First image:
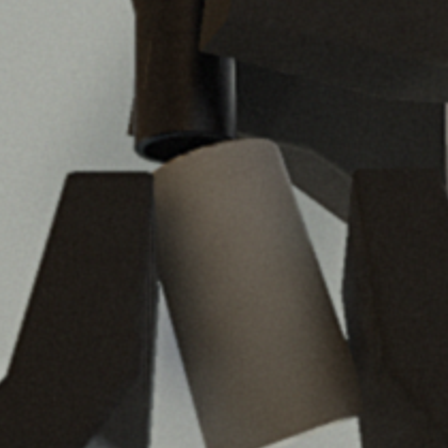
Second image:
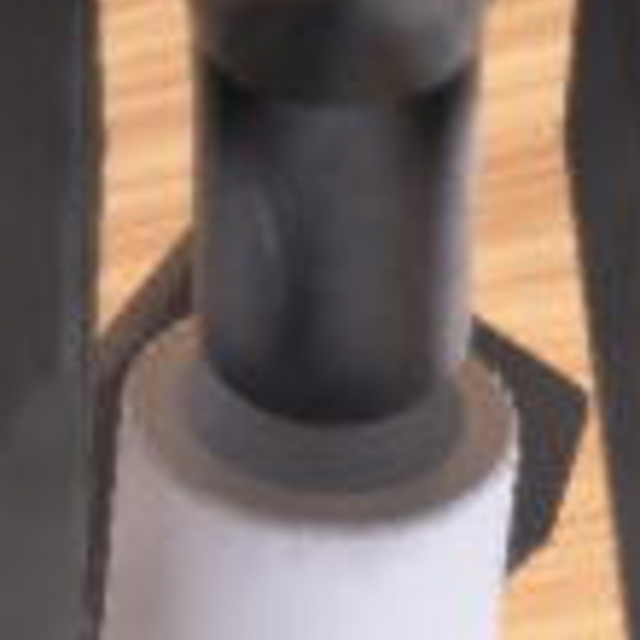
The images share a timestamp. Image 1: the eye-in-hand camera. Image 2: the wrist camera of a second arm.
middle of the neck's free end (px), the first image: (185, 149)
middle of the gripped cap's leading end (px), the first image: (207, 169)
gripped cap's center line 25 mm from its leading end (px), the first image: (283, 413)
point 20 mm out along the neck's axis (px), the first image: (189, 347)
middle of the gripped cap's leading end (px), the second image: (321, 402)
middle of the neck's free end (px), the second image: (332, 317)
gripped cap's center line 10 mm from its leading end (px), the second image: (299, 623)
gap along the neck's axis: 2 mm
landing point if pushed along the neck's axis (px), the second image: (322, 362)
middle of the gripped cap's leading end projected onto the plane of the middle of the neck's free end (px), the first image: (206, 150)
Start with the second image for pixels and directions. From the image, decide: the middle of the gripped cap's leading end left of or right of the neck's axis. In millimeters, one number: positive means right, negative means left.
0
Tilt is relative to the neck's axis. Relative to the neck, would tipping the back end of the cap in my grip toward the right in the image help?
Yes
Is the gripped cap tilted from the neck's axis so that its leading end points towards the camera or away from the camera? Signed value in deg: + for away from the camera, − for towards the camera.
15
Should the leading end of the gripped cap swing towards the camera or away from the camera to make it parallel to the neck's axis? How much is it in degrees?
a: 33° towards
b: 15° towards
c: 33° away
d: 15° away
b
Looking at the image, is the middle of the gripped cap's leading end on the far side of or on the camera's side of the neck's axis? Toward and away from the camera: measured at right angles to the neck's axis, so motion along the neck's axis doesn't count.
camera's side
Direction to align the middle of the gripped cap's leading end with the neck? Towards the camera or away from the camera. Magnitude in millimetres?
away, 2 mm
